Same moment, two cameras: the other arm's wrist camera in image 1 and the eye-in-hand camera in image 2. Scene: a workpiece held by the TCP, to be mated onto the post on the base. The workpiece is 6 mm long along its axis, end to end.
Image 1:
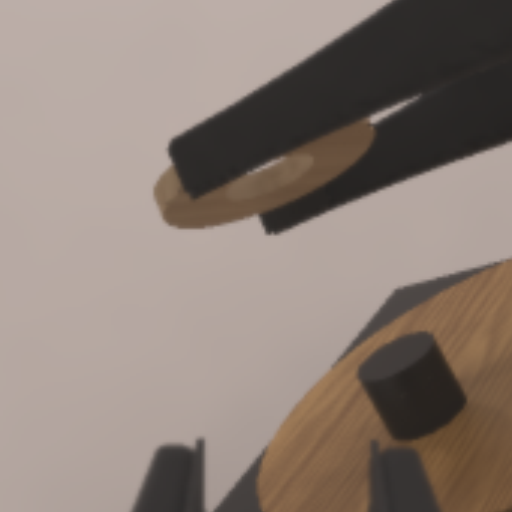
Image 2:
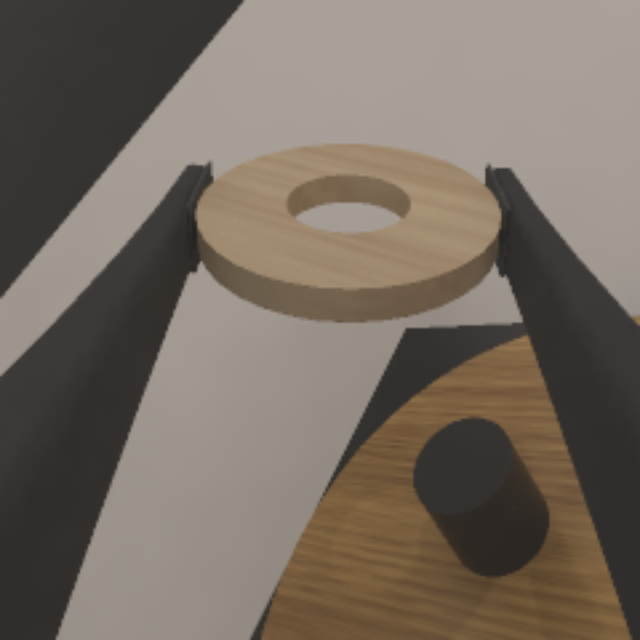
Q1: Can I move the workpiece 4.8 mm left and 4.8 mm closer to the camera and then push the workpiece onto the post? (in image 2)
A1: No. Tilt the workpiece's rear end 27 deg left and 10 deg farther from the camera, pivoting on its leading end. Then make that move, and push it straight on.
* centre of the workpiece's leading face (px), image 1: (269, 177)
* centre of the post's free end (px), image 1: (394, 356)
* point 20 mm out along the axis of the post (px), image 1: (356, 287)
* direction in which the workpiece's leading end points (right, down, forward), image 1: [0.38, 0.91, -0.18]
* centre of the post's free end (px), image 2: (461, 462)
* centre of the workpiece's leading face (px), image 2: (348, 230)
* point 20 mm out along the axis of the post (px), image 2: (415, 389)
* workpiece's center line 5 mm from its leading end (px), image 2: (348, 206)
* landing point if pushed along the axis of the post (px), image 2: (471, 433)
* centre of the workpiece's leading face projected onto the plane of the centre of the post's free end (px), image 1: (373, 361)
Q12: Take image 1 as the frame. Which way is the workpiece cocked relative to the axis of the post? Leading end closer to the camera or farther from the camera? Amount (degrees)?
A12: closer, 28 deg
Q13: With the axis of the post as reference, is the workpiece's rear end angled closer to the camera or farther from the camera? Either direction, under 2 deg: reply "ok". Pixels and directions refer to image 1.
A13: farther
